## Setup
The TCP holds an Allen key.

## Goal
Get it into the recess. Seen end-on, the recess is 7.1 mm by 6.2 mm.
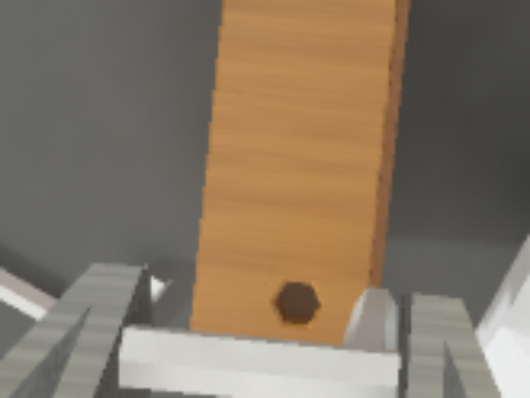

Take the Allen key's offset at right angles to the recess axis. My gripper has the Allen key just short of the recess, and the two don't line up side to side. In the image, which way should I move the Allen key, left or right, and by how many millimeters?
Left, 12 mm

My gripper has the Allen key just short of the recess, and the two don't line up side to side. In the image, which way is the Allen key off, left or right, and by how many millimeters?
Right, 12 mm

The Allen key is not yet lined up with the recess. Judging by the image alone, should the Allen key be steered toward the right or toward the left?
Toward the left
